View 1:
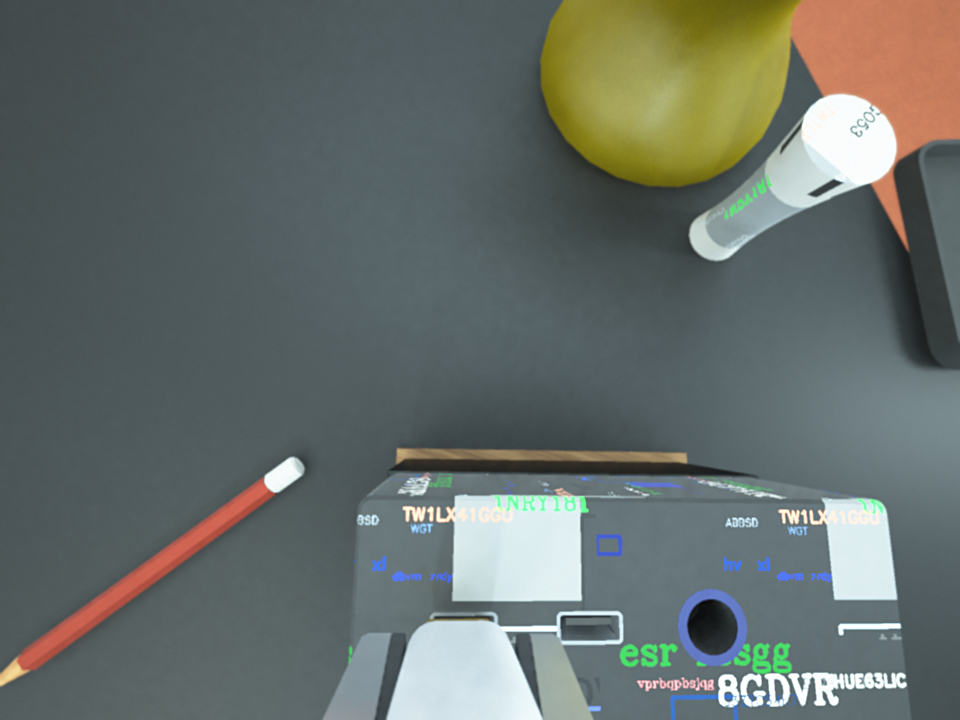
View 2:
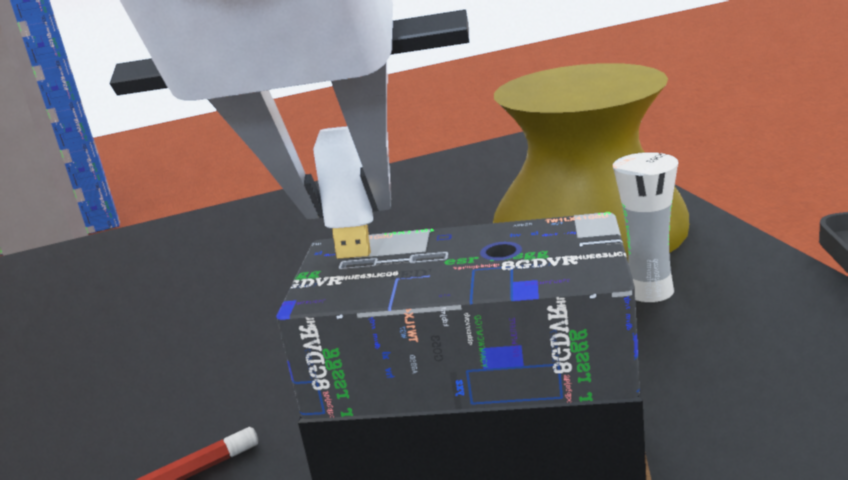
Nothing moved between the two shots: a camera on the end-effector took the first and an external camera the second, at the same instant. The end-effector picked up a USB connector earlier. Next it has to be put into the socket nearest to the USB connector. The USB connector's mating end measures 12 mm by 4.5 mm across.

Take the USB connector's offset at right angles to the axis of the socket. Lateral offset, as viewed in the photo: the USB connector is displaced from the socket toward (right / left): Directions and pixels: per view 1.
Left

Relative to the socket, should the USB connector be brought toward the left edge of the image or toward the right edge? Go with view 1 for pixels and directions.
It should be brought toward the right edge.

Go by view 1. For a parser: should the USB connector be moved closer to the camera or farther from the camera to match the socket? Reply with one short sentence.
It should be moved farther from the camera.

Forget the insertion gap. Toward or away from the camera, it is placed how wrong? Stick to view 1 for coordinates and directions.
Too much toward the camera

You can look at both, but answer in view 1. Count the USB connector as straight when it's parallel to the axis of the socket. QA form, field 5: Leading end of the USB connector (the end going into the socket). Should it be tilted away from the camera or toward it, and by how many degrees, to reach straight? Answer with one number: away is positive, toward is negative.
-10°

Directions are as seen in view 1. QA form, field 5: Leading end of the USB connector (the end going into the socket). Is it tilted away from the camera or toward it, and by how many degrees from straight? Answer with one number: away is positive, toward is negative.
10°
